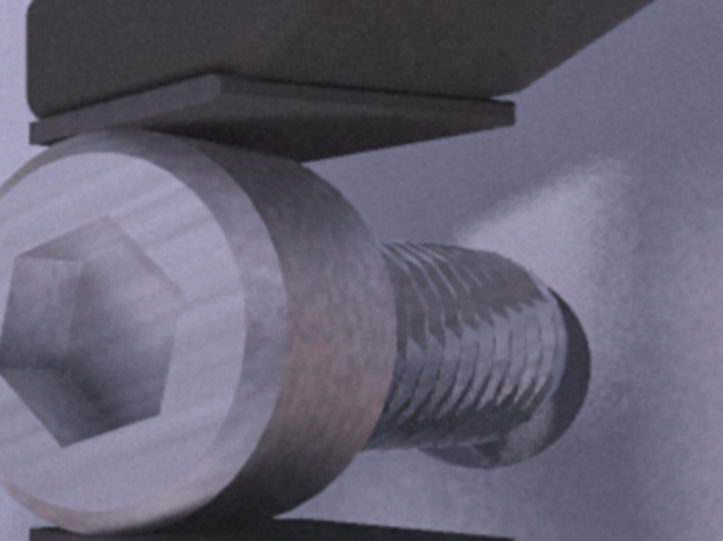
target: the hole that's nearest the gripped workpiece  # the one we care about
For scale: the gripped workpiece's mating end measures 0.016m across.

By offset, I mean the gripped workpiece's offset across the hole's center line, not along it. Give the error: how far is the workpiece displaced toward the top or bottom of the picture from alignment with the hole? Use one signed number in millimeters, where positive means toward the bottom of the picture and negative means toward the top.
-1 mm
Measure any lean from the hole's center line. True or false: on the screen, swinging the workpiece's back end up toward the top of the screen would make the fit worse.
False
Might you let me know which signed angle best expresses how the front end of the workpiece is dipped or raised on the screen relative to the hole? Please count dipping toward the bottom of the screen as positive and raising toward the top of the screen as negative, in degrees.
-4.4°
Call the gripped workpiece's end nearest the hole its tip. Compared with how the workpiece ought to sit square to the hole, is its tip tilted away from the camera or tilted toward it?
Toward it
